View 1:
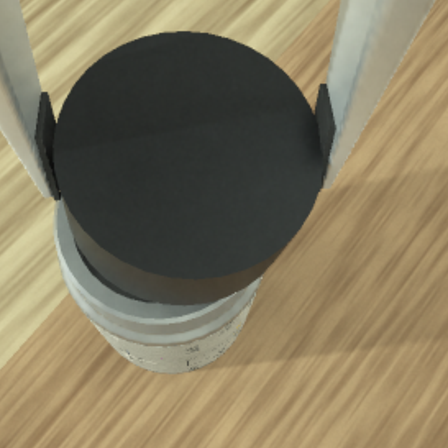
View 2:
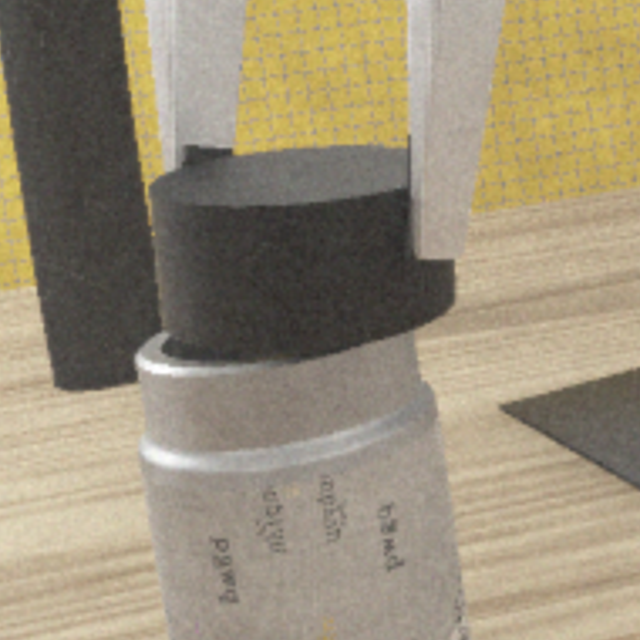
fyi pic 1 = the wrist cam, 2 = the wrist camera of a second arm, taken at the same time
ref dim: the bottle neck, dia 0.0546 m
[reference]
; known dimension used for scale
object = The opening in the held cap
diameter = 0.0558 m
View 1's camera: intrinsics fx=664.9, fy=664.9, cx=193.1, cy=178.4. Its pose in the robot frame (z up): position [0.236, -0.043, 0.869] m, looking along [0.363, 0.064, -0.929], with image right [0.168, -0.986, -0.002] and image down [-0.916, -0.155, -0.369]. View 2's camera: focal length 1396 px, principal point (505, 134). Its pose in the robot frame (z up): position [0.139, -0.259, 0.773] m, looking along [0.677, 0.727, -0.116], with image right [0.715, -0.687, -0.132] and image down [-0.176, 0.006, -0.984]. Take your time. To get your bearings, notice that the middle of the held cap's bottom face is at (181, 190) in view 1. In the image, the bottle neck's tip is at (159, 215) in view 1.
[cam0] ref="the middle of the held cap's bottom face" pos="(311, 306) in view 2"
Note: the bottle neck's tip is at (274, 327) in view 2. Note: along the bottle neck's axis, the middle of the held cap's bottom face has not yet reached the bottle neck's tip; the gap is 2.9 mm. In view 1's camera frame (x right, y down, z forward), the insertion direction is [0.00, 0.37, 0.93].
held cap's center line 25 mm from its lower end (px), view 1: (189, 150)
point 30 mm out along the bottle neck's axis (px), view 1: (152, 170)
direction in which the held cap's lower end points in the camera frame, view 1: [-0.09, 0.37, 0.92]
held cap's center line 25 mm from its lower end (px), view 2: (301, 184)
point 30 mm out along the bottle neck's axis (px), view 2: (251, 179)
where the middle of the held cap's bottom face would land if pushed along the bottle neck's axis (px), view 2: (313, 320)
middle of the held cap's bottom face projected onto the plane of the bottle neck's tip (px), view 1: (181, 194)
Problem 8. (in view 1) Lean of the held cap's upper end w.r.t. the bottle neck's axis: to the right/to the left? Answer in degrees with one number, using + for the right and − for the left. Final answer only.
5
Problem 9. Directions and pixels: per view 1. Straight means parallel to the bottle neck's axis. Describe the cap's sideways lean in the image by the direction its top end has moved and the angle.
Right, 5°
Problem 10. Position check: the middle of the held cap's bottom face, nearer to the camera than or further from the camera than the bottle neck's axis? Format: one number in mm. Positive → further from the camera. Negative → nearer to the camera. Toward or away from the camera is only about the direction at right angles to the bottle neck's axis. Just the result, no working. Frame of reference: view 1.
5
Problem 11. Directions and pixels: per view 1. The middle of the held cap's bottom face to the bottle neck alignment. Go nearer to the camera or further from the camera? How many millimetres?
nearer, 5 mm
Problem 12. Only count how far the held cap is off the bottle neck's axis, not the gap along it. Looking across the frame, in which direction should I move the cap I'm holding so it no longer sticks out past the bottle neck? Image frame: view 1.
To the left.
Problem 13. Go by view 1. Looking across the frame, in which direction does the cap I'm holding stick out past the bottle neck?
To the right.
